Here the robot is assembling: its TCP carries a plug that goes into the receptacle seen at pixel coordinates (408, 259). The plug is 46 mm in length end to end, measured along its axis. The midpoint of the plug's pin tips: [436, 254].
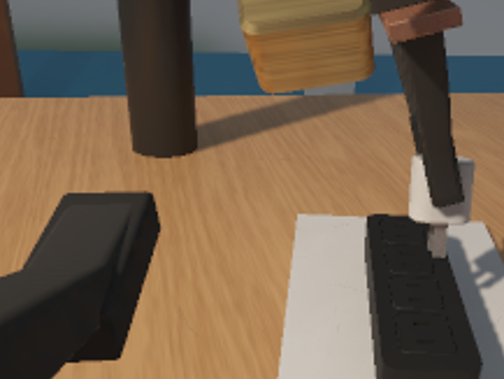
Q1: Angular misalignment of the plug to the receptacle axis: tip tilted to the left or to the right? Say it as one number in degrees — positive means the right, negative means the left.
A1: 2.7

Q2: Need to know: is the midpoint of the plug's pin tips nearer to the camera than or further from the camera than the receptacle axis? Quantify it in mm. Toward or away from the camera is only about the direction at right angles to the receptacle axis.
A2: Hard to tell from this view: probably between 15 mm nearer and 4 mm nearer. A closer look or another angle would help.

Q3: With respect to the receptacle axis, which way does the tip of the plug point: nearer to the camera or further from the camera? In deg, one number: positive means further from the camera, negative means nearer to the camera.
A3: -12.7

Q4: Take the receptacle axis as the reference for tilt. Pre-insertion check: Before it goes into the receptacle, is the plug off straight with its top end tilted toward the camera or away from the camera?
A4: Its top end is tilted 12.7° away from the camera.

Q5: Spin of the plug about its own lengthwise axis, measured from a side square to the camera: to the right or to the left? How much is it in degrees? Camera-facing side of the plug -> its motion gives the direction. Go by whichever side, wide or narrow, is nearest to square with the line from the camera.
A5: Unclear from this view: probably between 5.0° left and 32.0° right. A closer look or another angle would help.

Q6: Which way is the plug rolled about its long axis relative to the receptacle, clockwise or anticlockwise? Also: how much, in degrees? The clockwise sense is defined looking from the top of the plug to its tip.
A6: Hard to tell from this view: somewhere between 14.0° clockwise and 23.0° anticlockwise. I'd look again from closer, or from another side.
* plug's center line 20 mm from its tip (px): [439, 213]
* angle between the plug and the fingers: 21.5°
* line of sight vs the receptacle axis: 62.5°
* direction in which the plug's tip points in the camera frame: [-0.05, 0.97, 0.25]
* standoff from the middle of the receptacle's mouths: 8 mm
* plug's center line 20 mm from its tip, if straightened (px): [441, 216]
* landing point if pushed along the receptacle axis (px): [433, 269]
